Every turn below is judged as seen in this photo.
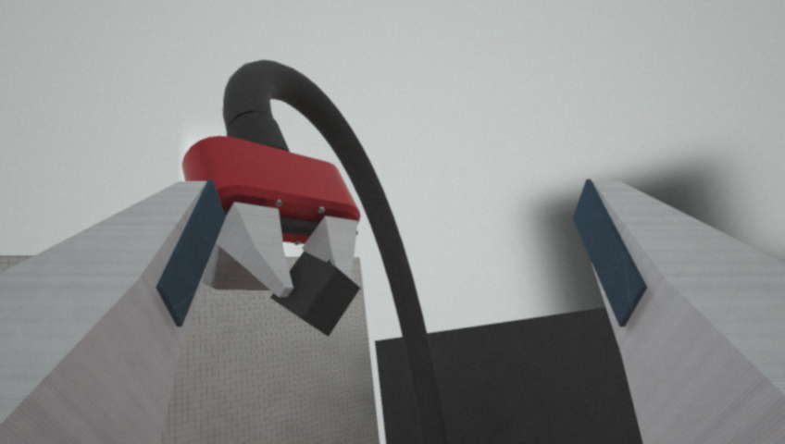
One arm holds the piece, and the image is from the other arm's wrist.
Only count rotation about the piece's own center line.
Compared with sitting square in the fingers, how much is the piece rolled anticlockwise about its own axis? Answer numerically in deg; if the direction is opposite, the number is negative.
-28

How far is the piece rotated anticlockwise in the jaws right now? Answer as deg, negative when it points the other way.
-28
